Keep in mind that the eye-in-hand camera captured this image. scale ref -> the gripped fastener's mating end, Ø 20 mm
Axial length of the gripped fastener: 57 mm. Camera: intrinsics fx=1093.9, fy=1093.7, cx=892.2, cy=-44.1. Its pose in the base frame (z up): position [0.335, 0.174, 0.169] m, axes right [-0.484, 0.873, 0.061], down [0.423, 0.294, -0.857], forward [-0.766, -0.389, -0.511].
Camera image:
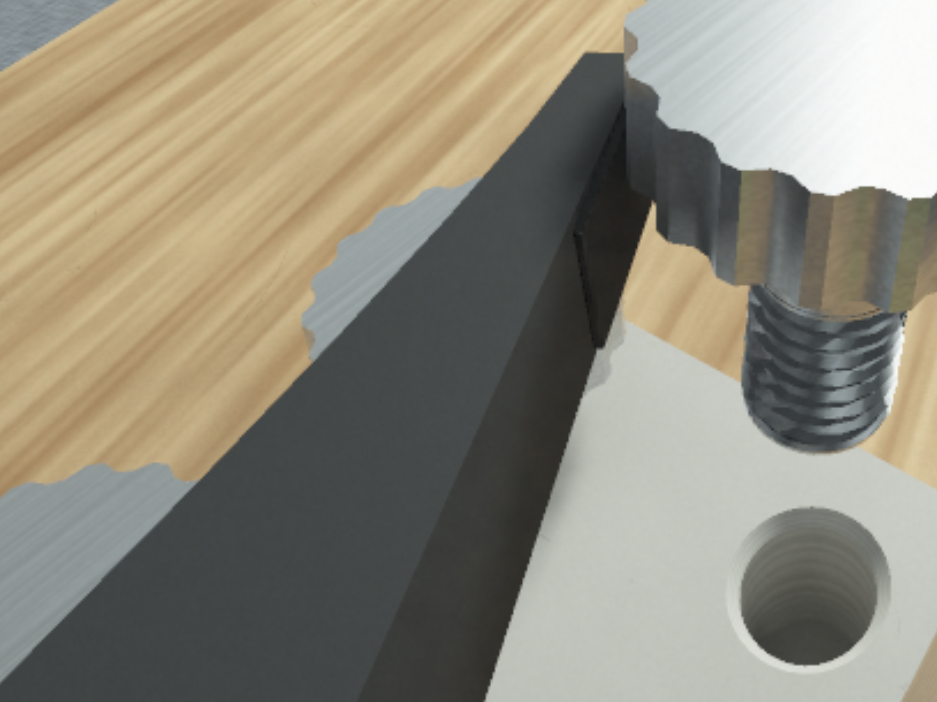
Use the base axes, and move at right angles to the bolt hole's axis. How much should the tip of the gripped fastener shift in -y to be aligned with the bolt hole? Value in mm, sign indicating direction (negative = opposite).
-0.1

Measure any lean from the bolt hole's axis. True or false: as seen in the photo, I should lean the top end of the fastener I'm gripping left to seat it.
True

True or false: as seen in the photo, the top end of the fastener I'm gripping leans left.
False

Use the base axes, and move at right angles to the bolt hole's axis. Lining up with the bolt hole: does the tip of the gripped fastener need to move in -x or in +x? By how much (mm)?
+x, 0.3 mm

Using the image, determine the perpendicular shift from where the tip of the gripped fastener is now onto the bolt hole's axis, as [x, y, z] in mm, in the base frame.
[0.3, 0.1, 0.0]

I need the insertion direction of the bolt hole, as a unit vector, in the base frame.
[0.00, 0.00, -1.00]

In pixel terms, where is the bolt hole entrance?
(809, 584)

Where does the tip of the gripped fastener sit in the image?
(817, 390)

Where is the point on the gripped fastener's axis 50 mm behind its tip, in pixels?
(855, 85)

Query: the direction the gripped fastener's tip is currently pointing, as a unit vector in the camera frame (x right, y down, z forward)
[-0.12, 0.85, 0.51]

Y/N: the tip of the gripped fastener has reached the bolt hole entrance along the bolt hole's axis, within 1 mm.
no

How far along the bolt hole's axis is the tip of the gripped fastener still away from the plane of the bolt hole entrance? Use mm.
44.2 mm

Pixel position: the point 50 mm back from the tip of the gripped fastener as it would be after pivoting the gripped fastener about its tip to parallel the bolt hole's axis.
(829, 83)

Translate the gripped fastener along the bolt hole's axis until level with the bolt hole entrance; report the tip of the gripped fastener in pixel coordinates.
(809, 582)
